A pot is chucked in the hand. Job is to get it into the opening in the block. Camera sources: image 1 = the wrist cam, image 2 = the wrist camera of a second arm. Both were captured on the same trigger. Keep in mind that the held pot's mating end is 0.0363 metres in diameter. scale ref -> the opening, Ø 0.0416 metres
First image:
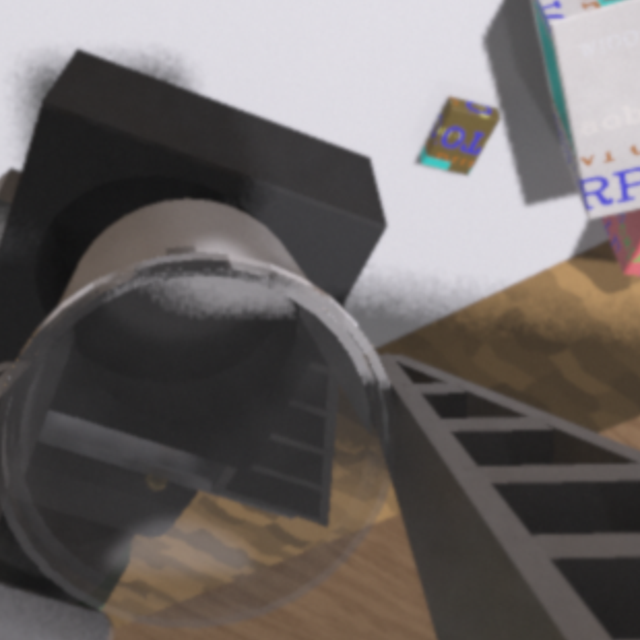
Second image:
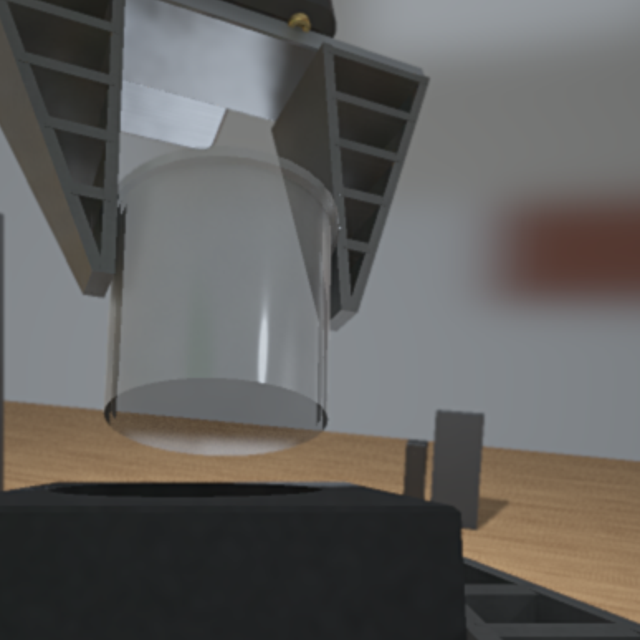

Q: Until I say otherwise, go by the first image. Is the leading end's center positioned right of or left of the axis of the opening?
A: right
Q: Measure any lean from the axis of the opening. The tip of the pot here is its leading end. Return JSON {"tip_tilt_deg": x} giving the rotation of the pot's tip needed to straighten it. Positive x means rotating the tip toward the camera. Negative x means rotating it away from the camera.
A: {"tip_tilt_deg": 16}
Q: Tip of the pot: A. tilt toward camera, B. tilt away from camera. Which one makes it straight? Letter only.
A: A
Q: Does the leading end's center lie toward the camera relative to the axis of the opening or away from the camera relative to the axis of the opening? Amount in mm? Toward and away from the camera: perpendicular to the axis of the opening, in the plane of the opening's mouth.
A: toward, 3.3 mm
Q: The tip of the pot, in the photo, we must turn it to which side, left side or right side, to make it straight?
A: right
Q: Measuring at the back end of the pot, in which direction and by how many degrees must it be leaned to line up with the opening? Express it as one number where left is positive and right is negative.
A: +5°
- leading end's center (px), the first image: (187, 314)
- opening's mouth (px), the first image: (159, 286)
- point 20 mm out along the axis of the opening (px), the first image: (142, 368)
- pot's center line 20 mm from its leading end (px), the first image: (192, 374)
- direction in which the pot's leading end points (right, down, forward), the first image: [-0.08, -0.20, 0.98]
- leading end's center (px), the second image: (215, 422)
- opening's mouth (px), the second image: (186, 488)
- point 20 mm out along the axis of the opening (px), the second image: (187, 360)
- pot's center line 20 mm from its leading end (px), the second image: (219, 315)
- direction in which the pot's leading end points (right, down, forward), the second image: [-0.03, 0.91, -0.40]
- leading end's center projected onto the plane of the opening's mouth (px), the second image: (215, 487)
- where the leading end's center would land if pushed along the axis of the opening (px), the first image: (192, 275)
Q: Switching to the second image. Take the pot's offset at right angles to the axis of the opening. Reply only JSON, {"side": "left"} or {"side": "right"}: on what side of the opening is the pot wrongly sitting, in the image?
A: {"side": "right"}
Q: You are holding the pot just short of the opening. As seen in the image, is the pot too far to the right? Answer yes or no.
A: Yes
